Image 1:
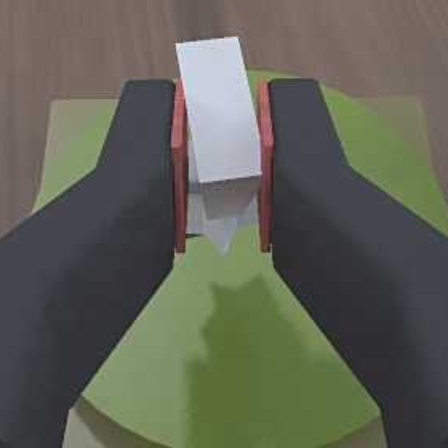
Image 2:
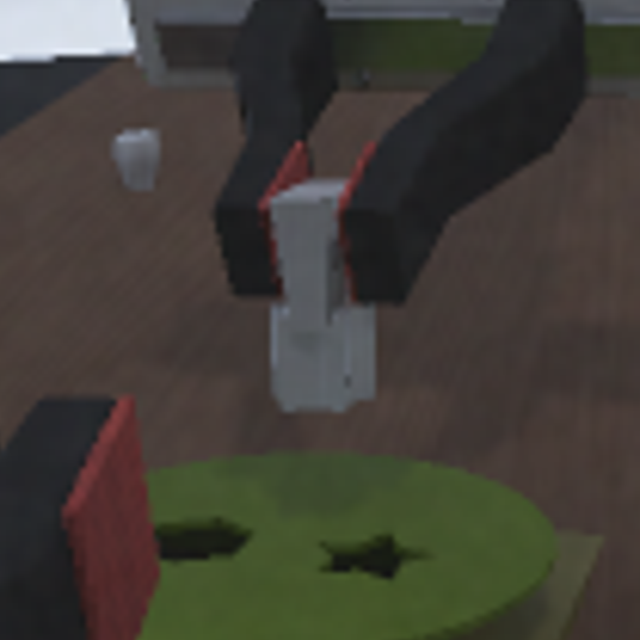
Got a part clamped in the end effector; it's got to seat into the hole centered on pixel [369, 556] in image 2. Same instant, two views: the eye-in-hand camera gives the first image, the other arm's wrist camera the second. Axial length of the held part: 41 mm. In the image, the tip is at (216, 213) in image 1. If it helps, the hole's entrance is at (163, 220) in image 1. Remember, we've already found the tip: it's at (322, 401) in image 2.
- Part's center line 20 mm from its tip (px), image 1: (217, 166)
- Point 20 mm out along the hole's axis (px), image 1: (158, 177)
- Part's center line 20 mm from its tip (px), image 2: (318, 300)
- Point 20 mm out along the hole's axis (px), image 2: (367, 456)
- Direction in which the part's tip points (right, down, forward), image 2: [0.00, 0.95, 0.32]
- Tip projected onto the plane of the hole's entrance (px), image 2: (326, 526)
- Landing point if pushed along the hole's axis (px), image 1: (217, 266)
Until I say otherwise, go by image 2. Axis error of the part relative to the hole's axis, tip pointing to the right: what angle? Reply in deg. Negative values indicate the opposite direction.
1
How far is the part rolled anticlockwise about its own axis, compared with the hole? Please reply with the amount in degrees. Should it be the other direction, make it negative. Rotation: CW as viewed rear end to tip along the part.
9
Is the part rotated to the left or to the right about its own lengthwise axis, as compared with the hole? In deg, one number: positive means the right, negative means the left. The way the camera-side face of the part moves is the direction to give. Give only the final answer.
9
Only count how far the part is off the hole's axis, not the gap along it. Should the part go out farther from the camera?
No
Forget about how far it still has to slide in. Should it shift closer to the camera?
Yes
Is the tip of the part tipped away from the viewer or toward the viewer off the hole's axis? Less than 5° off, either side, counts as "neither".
neither
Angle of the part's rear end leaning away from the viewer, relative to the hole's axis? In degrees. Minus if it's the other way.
3
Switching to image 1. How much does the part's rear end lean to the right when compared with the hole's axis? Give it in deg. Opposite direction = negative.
1
